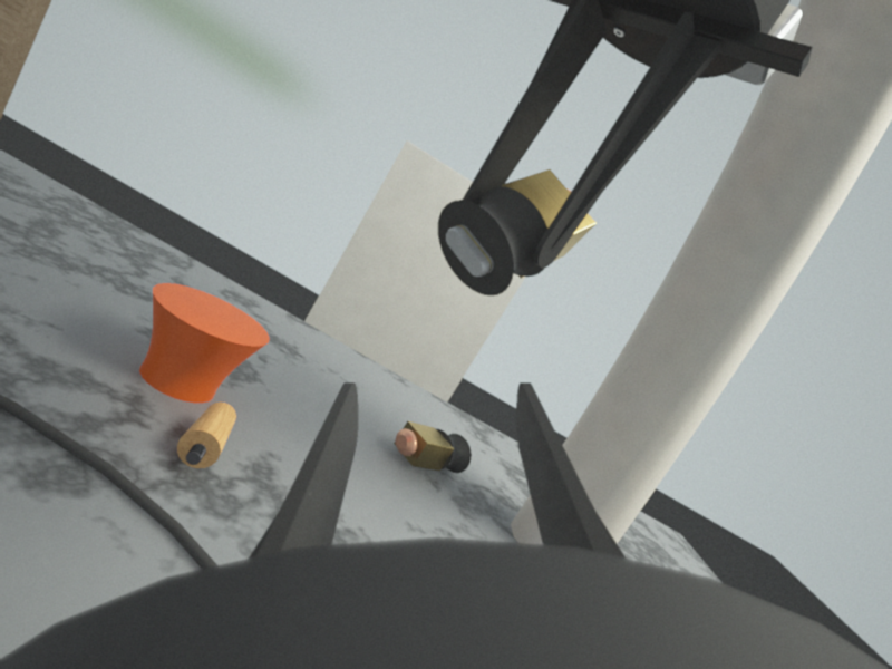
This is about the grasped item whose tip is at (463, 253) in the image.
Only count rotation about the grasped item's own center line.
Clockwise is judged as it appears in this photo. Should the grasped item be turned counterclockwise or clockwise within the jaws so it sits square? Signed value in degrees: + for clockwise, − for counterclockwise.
-23.4
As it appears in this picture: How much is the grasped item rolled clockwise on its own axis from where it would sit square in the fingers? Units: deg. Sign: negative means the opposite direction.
23.4
